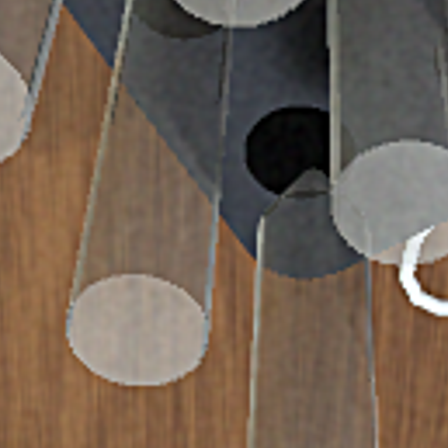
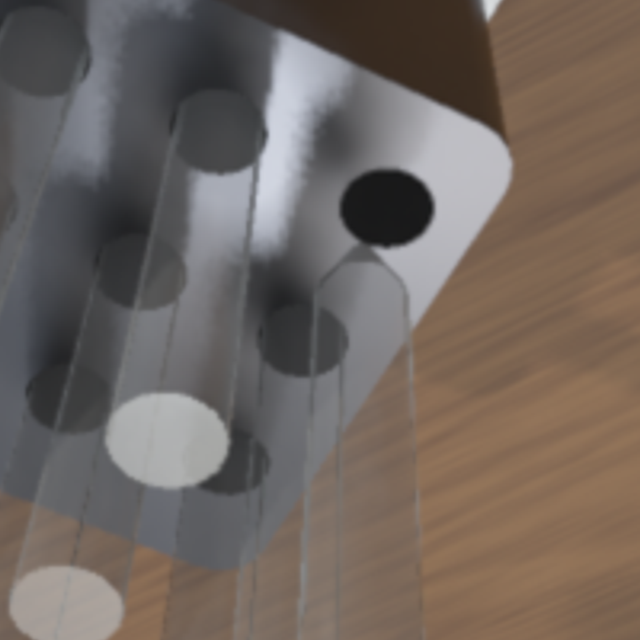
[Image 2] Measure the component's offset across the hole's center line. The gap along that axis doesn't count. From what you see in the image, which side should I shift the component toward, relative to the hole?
The right
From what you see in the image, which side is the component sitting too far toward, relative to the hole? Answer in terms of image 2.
The left
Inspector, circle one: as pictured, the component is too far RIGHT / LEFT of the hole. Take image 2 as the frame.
Left
